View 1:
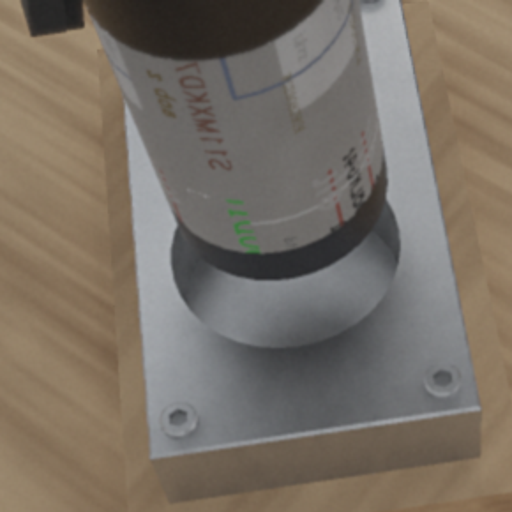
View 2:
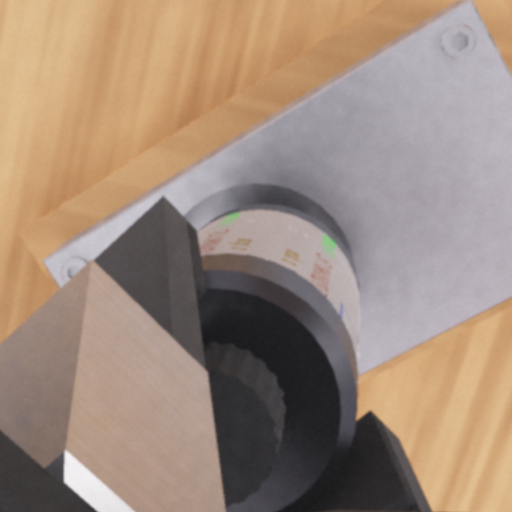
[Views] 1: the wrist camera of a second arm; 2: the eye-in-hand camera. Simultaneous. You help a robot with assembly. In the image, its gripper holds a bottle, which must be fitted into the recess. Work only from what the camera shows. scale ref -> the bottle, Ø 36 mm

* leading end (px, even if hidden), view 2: [264, 296]

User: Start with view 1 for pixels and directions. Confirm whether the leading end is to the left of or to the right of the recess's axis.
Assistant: right

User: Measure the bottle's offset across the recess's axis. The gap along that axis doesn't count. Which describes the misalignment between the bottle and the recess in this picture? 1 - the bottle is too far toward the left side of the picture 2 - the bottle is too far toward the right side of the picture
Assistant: 2
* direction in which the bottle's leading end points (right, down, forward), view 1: [0.12, 0.43, 0.89]
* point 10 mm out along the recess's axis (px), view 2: [253, 294]
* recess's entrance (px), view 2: [256, 281]
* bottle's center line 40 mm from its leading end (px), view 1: [234, 32]
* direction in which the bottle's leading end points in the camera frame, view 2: [0.20, -0.27, 0.94]
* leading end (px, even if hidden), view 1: [281, 194]

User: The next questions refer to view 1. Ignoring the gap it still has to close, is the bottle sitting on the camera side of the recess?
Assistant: No

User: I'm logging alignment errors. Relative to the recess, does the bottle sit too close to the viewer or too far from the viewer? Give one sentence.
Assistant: It sits too far from the viewer.
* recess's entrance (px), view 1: [285, 247]
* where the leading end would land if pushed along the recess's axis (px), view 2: [267, 281]
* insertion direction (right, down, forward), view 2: [0.16, -0.31, 0.94]
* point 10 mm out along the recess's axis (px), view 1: [278, 213]

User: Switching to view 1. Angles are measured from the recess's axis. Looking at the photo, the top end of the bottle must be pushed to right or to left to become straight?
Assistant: right
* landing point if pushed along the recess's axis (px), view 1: [289, 236]
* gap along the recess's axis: 12.4 mm
